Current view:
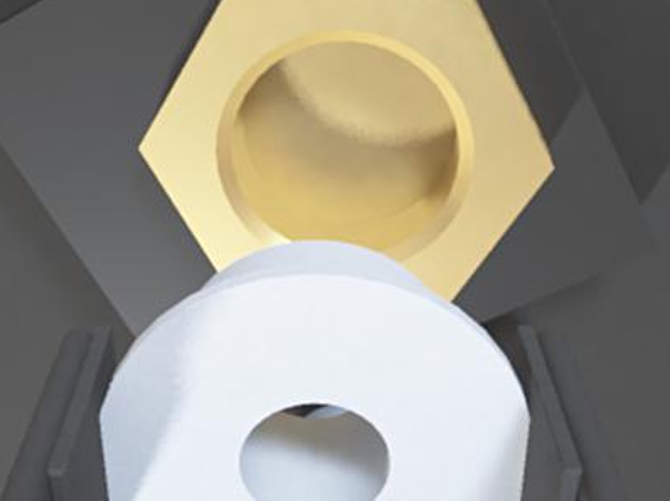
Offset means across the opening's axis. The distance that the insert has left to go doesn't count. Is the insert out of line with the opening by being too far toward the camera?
No
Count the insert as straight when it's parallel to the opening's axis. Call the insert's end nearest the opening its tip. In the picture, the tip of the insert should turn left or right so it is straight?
right
